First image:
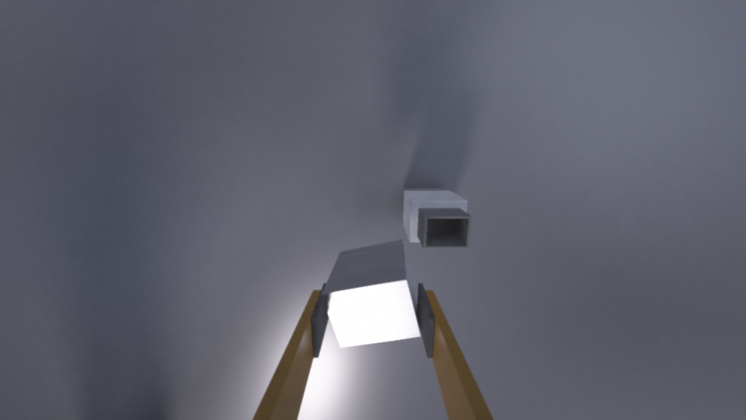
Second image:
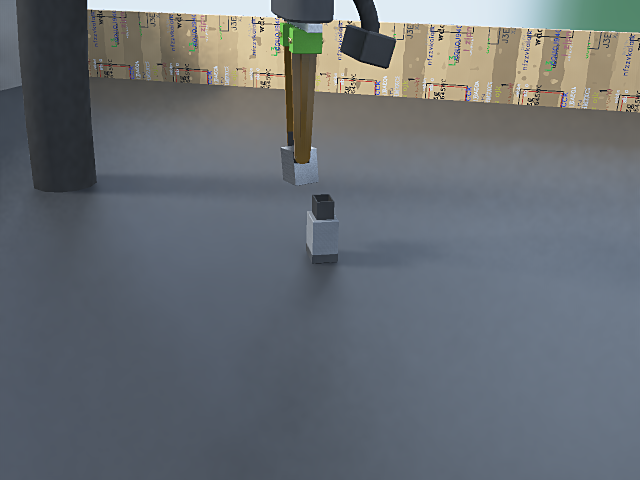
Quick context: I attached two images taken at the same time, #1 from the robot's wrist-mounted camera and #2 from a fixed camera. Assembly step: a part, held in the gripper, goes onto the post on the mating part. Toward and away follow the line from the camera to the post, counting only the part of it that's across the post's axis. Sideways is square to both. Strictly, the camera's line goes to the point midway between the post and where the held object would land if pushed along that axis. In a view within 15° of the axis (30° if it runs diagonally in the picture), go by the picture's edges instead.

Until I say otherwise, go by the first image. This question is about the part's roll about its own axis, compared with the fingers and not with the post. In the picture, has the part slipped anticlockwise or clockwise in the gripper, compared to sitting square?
anticlockwise
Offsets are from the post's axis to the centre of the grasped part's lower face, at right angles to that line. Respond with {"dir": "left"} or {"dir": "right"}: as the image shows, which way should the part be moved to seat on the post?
{"dir": "right"}
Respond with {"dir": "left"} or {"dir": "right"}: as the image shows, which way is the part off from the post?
{"dir": "left"}
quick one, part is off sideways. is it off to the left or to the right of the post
to the left
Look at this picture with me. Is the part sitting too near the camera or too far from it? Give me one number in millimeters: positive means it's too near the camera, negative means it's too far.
-1.3 mm
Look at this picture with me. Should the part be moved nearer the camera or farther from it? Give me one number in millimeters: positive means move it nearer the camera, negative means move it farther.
+1.3 mm
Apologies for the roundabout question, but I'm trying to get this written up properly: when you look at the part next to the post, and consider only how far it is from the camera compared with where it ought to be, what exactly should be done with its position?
Move it closer to the camera
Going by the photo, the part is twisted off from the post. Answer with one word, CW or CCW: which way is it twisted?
CCW
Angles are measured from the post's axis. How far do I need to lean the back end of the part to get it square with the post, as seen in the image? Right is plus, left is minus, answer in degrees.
6°
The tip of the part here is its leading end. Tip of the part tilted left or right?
Right
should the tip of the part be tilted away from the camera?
yes
